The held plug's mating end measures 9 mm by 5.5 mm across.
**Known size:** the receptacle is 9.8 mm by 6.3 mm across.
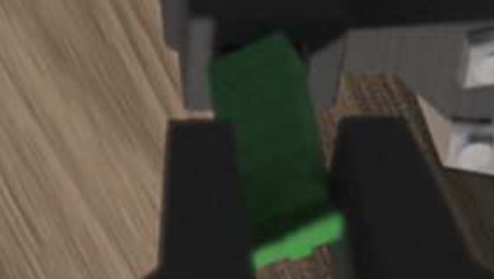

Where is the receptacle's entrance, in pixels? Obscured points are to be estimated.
(264,66)
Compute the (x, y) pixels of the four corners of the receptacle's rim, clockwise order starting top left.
(221,45), (313,44), (306,88), (218,89)
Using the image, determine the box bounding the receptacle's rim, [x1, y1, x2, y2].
[218, 44, 313, 89]
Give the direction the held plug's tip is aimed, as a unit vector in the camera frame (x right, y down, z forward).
[0.00, -0.67, 0.74]
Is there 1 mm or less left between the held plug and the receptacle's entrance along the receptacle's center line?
Yes
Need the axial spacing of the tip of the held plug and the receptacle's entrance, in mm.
0.3 mm
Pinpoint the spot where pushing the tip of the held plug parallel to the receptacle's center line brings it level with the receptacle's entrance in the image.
(254,60)
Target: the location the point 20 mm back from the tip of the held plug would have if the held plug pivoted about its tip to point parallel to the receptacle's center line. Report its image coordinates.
(279,196)
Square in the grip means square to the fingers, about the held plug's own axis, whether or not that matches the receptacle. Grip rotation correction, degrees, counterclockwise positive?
-31°
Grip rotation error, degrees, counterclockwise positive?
+31°
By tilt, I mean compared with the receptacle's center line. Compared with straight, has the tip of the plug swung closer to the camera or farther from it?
closer
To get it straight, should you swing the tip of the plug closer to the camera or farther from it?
farther
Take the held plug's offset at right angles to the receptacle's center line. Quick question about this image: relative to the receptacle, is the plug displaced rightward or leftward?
It's displaced leftward.
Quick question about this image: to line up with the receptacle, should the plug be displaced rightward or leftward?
It should be displaced rightward.
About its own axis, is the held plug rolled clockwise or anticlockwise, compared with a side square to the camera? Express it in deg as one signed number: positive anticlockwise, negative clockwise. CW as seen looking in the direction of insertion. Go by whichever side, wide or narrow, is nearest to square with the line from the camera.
18
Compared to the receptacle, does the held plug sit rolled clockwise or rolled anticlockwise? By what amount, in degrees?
Anticlockwise, 31°
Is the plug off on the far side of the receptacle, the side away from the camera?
No
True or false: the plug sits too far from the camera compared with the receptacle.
False
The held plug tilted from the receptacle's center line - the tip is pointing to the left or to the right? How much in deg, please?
0°
